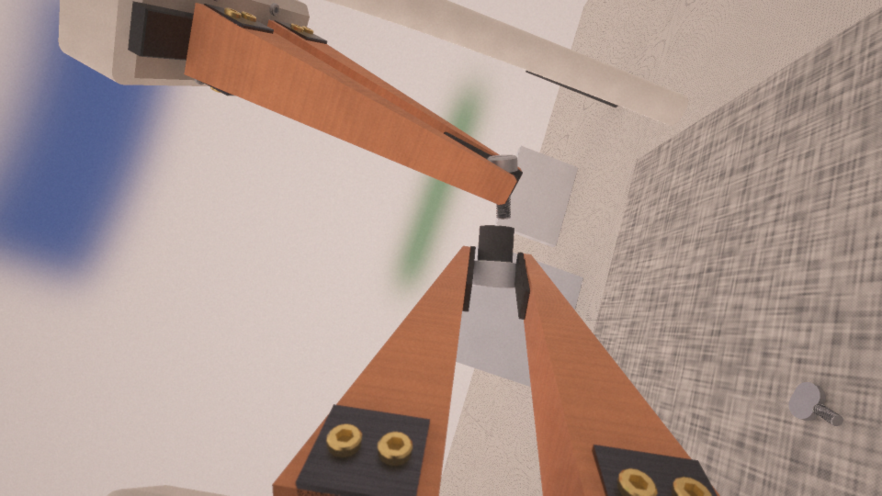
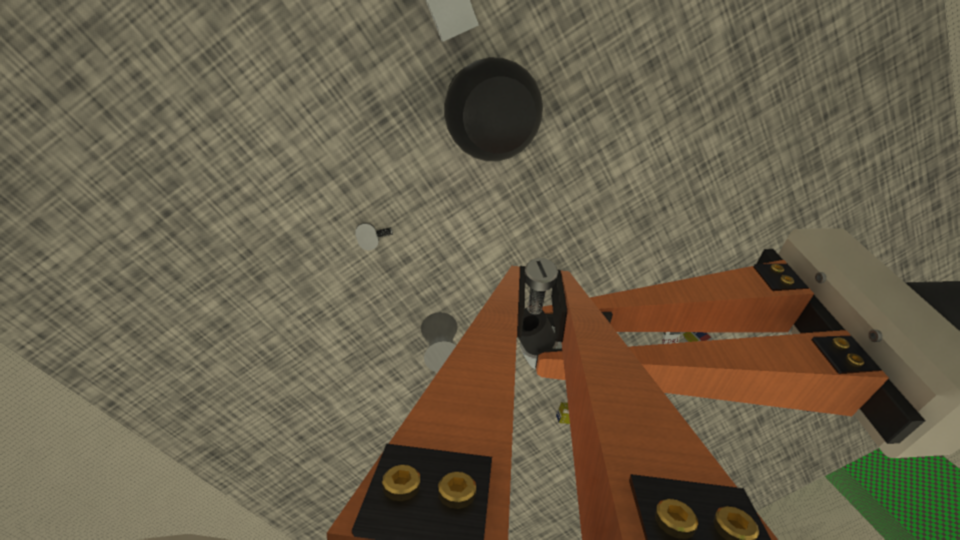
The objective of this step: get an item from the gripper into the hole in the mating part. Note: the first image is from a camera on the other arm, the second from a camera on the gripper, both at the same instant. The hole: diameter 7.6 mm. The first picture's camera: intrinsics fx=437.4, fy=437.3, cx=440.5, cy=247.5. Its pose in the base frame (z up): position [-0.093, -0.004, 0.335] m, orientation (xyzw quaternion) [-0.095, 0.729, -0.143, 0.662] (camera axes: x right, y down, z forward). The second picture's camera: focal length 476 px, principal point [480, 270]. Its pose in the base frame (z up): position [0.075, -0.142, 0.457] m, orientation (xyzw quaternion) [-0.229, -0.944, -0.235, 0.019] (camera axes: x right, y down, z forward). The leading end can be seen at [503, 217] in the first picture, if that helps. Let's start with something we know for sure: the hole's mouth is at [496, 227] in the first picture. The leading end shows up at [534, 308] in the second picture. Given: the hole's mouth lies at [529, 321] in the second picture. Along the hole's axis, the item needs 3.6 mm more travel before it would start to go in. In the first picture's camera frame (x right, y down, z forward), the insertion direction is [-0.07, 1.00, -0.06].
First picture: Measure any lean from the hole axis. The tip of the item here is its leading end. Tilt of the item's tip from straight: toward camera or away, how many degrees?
Away, 23°

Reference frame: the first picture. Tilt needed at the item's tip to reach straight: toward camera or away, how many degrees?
Toward, 23°

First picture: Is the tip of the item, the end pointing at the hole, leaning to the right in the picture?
Yes

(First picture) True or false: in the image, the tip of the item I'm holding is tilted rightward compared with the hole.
True

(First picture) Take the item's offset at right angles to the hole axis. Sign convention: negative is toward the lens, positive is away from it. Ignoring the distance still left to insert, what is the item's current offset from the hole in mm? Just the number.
-4
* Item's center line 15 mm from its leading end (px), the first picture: [502, 179]
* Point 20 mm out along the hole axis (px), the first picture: [500, 178]
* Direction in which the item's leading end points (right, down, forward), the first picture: [0.07, 0.95, 0.31]
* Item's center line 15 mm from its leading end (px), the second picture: [538, 284]
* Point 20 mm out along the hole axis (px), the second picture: [512, 289]
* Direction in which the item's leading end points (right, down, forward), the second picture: [-0.01, 0.64, 0.77]
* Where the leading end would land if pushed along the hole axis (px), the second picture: [537, 313]
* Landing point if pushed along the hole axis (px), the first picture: [503, 226]

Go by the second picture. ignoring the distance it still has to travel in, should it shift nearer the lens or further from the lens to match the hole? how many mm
nearer the lens, 1 mm

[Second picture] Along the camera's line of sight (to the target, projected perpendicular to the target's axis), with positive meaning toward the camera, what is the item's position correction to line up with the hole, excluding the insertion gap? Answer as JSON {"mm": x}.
{"mm": 1}
